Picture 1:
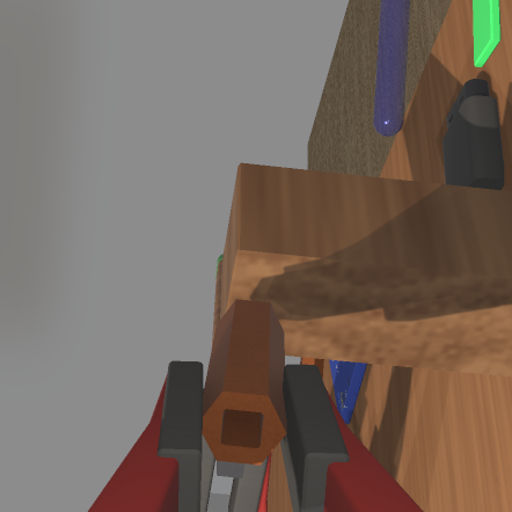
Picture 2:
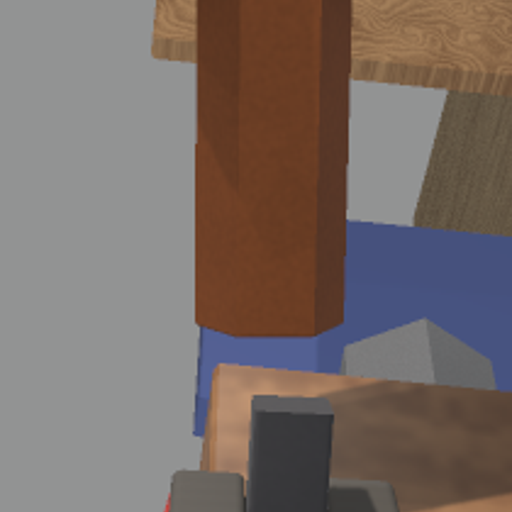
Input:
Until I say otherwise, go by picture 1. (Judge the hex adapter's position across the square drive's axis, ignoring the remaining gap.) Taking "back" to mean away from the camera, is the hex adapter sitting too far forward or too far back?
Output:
too far forward
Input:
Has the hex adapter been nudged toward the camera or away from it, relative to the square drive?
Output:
Toward it
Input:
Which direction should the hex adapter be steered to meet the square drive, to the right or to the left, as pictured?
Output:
It should be steered to the left.
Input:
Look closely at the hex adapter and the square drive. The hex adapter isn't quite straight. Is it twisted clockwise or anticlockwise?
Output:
anticlockwise
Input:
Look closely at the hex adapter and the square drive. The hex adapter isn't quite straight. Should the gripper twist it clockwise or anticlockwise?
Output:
clockwise
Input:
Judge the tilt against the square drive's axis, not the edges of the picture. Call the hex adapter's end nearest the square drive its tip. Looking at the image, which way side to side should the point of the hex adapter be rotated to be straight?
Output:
Left
